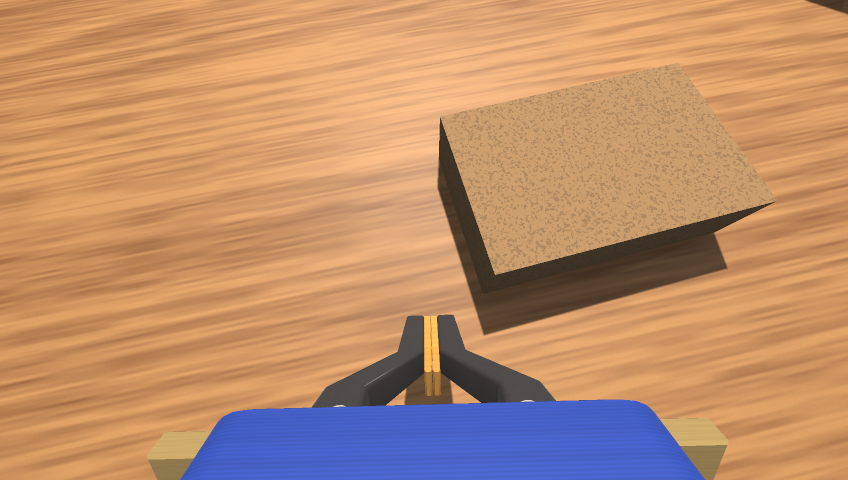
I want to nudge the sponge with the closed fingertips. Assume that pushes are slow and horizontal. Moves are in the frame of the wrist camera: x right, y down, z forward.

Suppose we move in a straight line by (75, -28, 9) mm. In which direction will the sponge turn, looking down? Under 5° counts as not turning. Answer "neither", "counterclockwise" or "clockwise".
neither

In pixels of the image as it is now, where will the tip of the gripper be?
(639, 241)
